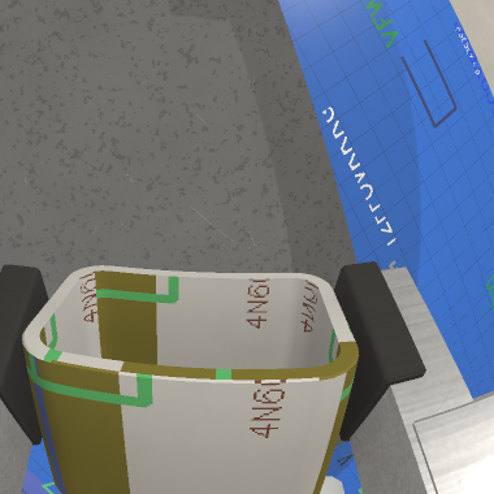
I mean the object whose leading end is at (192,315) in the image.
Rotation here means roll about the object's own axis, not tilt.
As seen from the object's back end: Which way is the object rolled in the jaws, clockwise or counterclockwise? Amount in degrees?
6 deg counterclockwise
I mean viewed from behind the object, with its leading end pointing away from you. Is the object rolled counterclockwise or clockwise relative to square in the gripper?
Counterclockwise
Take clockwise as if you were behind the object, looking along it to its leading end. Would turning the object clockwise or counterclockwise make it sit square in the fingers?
Clockwise
